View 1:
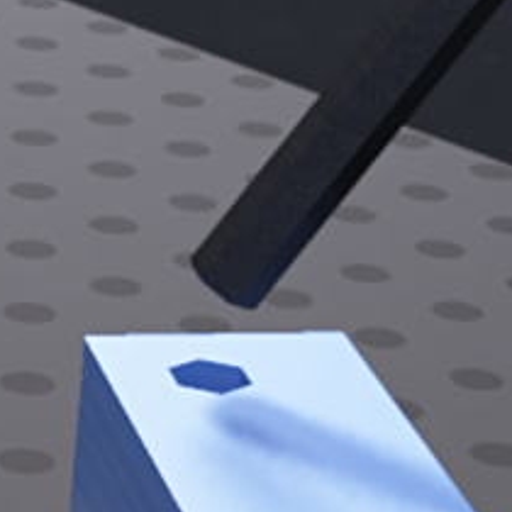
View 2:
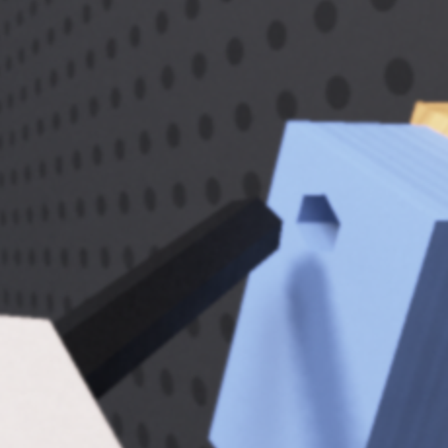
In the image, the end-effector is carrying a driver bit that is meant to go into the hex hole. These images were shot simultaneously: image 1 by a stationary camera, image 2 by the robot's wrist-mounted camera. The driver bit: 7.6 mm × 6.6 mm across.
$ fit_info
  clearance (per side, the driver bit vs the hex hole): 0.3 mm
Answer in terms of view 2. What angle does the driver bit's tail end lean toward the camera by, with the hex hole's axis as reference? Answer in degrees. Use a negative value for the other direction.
27
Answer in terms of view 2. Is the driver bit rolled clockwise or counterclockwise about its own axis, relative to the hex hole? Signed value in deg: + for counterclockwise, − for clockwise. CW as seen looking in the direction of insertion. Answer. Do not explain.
3
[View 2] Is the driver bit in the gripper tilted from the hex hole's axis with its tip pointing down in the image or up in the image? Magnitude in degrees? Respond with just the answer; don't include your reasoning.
Up, 19°
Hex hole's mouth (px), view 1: (210, 376)
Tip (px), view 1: (219, 287)
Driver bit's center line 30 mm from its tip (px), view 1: (425, 30)
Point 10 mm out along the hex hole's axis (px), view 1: (220, 275)
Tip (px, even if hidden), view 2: (256, 223)
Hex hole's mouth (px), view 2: (317, 223)
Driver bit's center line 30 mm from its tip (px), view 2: (123, 323)
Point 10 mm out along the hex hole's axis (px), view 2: (247, 223)
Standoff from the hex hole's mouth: 8.7 mm
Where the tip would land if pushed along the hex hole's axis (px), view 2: (317, 223)
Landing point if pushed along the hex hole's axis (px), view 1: (210, 376)
